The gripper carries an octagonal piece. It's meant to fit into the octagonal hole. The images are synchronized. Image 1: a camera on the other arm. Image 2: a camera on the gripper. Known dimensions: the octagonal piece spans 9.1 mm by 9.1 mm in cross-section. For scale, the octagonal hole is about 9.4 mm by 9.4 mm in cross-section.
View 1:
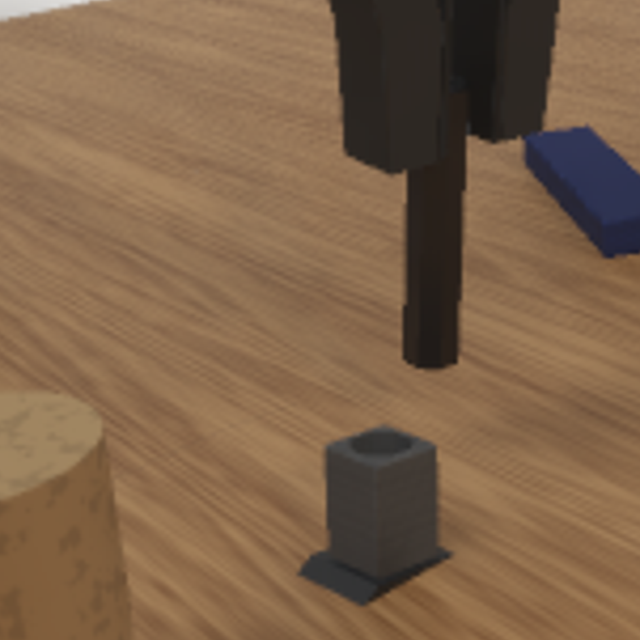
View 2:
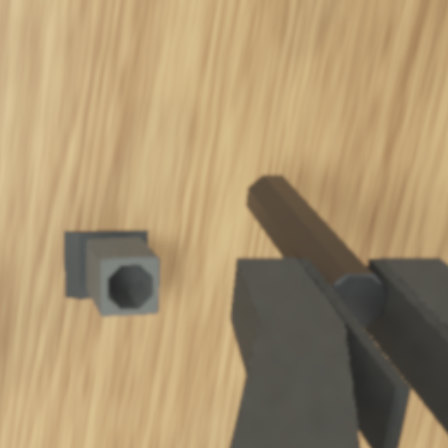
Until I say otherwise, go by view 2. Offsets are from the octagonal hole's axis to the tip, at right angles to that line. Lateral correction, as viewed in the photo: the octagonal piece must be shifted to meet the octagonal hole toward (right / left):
Left

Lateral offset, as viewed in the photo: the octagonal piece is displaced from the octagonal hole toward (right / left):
Right

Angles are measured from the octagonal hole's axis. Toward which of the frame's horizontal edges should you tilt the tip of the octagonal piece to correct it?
Toward the bottom edge

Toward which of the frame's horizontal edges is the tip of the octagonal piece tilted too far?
Toward the top edge

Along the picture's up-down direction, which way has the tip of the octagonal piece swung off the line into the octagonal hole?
Upward

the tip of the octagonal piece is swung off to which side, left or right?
right

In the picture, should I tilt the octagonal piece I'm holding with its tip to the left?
Yes

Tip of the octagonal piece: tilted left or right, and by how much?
Right by 4°

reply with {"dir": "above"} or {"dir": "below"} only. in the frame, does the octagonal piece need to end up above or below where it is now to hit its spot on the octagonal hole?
{"dir": "below"}

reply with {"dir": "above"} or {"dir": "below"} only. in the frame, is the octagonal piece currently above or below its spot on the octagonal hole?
{"dir": "above"}
